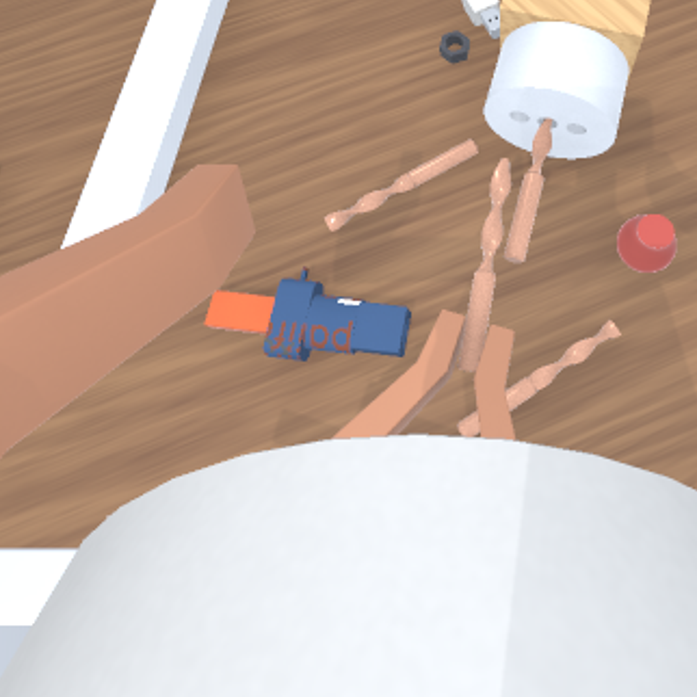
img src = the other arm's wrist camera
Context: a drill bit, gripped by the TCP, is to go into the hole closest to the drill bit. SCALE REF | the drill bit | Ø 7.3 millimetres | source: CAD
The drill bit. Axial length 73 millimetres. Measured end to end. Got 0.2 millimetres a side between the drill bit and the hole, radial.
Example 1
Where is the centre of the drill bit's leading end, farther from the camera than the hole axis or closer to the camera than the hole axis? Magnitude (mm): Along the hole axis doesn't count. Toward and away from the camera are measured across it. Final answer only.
Closer, 6 mm
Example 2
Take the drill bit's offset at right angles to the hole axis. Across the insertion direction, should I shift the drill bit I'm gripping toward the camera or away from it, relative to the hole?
I should shift it away from the camera.
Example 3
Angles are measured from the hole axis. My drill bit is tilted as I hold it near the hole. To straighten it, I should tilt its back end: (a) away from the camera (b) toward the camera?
b
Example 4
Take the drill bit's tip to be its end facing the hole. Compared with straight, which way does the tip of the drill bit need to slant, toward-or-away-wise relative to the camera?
Away from the camera
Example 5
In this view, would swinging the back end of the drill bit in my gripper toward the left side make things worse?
No
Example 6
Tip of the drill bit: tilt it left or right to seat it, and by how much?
Right by 4.9°
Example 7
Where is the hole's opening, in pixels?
(519, 116)
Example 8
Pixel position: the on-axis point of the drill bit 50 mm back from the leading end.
(480, 301)
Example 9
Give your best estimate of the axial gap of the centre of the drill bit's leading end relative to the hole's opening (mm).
22 mm
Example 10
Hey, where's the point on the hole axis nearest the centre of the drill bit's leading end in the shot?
(505, 168)
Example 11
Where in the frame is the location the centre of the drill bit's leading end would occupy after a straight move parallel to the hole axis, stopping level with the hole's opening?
(519, 109)
